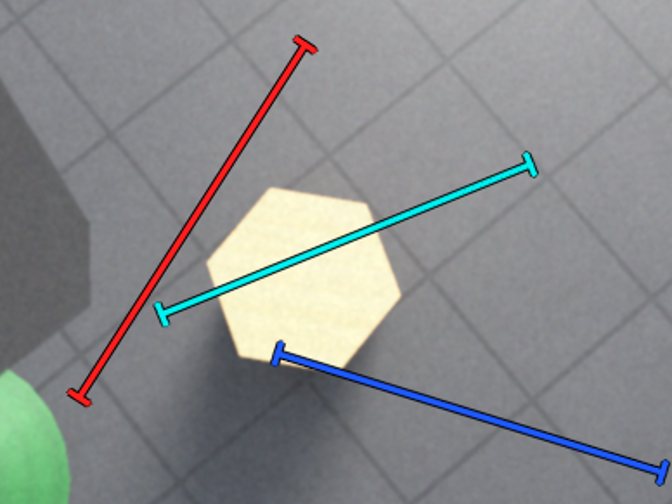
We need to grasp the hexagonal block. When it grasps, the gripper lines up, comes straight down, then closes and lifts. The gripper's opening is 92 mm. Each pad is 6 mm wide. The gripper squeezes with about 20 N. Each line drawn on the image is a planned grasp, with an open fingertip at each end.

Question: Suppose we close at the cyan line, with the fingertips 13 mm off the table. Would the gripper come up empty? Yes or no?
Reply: No
